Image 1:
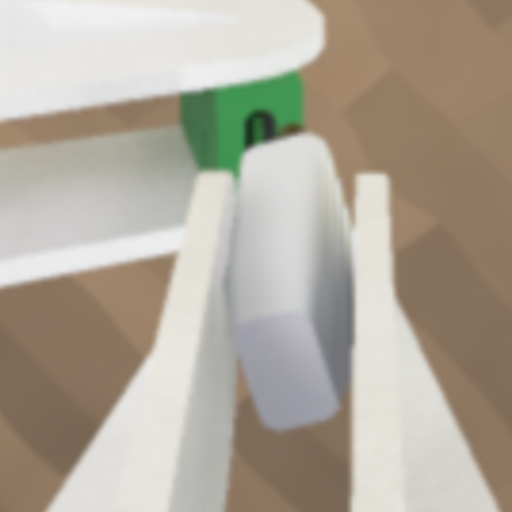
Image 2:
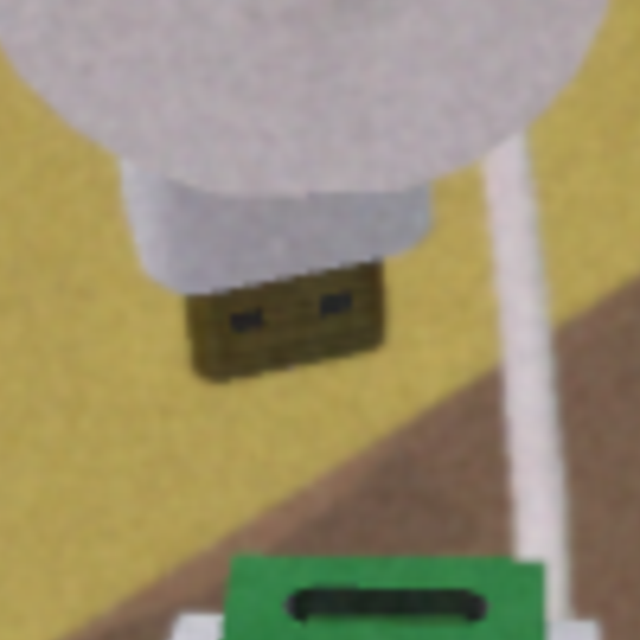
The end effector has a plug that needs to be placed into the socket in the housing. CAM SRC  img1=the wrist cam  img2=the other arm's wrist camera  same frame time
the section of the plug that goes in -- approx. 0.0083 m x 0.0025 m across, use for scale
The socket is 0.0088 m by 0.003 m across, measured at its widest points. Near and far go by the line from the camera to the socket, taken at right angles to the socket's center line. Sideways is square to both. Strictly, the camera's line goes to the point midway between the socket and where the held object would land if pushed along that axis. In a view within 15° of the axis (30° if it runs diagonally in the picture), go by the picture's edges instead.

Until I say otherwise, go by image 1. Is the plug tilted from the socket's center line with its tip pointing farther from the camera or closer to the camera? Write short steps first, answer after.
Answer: Tip at (302, 165)
30 mm back along its center line: (288, 338)
If it were straight, that would be at (392, 341)
The difference has a component of 41.0 px closer to the camera
At about 11.87 px/mm, that's 41.0 / 11.87 = 3.5 mm
Its rear end leans asin(3.5 / 30) = 7° that way, so its tip points farther from the camera
=> farther
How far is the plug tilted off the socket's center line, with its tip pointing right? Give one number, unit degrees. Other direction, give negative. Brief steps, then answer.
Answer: Tip at (302, 165)
30 mm back along its center line: (288, 338)
If it were straight, that would be at (392, 341)
The difference has a component of 92.4 px left
At about 14.19 px/mm, that's 92.4 / 14.19 = 6.5 mm
Its rear end leans asin(6.5 / 30) = 13° that way, so its tip points right
=> 13
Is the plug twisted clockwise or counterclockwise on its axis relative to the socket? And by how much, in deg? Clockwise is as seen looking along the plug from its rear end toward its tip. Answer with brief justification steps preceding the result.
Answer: Across its tip, its midline runs from (288, 168) to (316, 161)
Matched to the socket, that would run from (287, 164) to (316, 165)
So it's rolled about 17° counterclockwise
=> 17° counterclockwise
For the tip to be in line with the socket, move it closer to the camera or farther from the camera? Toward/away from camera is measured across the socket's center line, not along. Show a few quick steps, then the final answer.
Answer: Image 1: tip at (302, 165), socket at (260, 153)
Image 2: tip at (289, 353), socket at (386, 606)
Let g be the gap along the axis, d the offset away from image 1's camera, and s the offset to the right in image 1
s ≈ 2.9 mm
In image 1 it looks 2.4 mm out along the axis: 0.46 g + 0.89 d - 0.02 s = 2.4
In image 2 it looks 10.4 mm out along the axis: 0.84 g + 0.19 d + 0.51 s = 10.4
Solving: g = 11.3 mm, d = -3.1 mm
=> farther
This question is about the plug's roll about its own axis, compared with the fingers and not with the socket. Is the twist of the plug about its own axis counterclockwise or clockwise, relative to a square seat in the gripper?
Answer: counterclockwise
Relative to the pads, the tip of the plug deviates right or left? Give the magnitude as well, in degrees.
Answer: 0°
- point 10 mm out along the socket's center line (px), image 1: (282, 200)
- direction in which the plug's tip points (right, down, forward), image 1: [0.02, -0.37, 0.93]
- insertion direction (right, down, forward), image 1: [-0.22, -0.38, 0.90]
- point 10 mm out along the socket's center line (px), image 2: (384, 400)
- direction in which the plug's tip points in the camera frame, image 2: [0.03, 0.72, 0.70]
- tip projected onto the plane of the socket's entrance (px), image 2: (295, 586)
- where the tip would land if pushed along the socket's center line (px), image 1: (275, 113)
